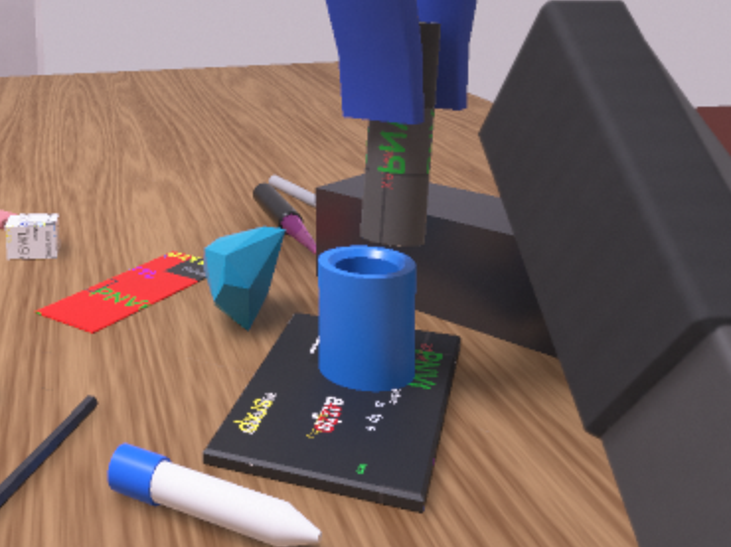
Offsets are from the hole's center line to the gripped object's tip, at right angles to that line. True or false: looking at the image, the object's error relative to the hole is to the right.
True

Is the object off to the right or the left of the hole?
It's off to the right.

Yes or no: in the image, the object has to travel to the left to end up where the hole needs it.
Yes

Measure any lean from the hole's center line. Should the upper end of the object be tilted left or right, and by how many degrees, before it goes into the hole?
Left, 4 degrees

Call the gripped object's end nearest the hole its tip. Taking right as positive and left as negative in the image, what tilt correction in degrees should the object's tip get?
4°

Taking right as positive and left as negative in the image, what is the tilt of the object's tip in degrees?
-4°

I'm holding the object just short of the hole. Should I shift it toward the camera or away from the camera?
I should shift it away from the camera.

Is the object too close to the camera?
Yes.

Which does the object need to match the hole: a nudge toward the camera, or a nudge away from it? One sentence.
It needs a nudge away from the camera.

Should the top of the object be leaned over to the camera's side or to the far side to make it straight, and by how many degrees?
To the camera's side, 7 degrees.

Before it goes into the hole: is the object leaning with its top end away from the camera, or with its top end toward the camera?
away
